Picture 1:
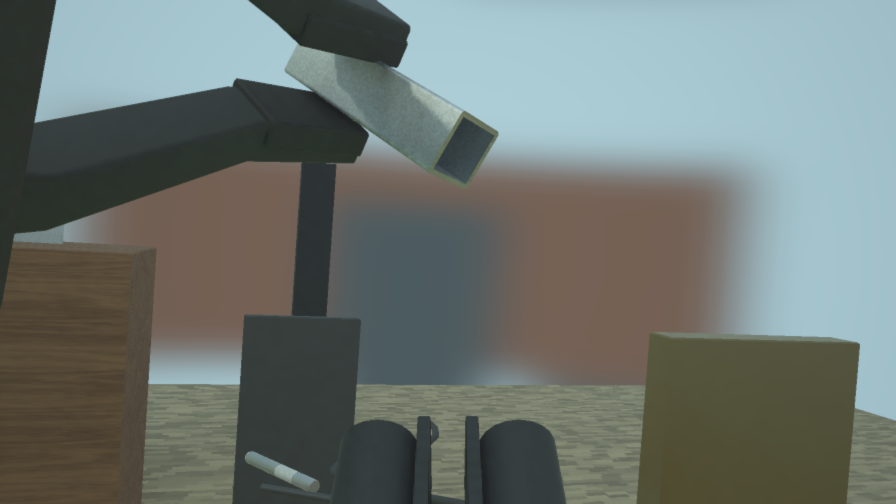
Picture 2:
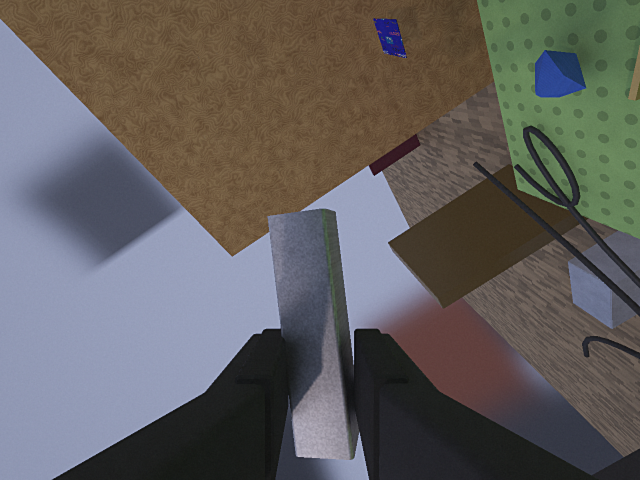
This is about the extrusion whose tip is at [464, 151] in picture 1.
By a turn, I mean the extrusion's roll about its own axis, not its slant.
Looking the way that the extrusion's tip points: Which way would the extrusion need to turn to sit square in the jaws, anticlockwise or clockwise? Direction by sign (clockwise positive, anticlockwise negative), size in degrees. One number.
14

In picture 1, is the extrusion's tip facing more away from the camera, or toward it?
Toward

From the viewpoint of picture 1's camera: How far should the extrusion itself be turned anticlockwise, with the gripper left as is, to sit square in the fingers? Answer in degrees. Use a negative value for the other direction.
14
